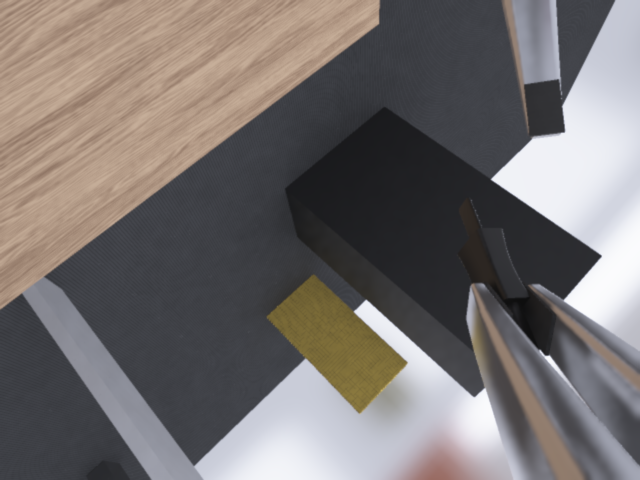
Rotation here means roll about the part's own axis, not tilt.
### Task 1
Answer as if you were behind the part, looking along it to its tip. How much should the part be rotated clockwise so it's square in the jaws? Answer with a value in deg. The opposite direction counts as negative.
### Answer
-11
